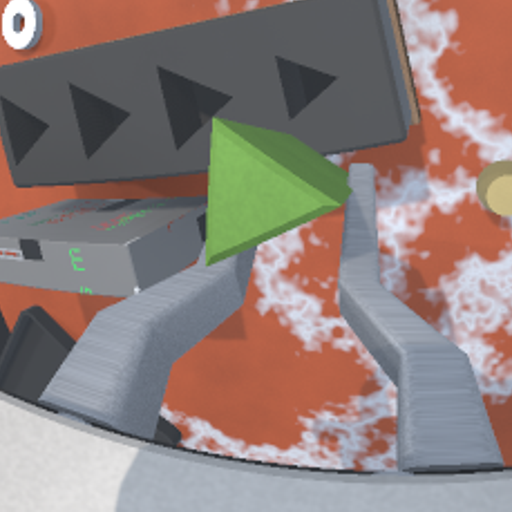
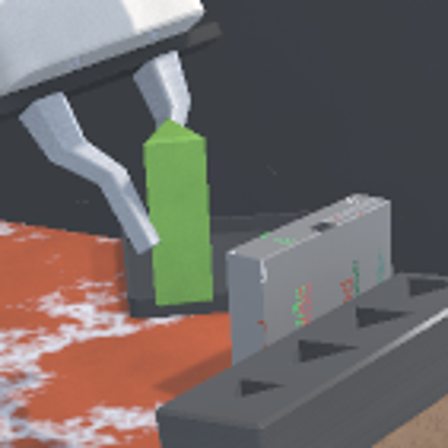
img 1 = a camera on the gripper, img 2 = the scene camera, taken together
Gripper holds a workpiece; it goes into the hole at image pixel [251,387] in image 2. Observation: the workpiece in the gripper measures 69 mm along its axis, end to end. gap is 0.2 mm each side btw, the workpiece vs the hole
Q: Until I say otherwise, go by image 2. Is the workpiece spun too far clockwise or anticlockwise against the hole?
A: clockwise

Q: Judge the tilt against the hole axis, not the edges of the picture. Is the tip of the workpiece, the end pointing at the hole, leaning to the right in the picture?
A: No

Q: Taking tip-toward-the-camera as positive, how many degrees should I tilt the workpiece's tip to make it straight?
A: 16 degrees

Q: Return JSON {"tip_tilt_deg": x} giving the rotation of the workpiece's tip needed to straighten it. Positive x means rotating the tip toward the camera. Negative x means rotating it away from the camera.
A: {"tip_tilt_deg": 16}

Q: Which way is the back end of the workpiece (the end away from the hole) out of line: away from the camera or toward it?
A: Toward it

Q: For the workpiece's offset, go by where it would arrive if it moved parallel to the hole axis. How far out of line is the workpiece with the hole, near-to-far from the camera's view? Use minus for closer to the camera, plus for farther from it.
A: +7.7 mm

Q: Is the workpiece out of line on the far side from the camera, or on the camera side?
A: On the far side from the camera, 7.7 mm.

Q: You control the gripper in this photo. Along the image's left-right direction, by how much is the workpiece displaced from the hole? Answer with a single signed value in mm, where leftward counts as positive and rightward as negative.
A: +20.5 mm
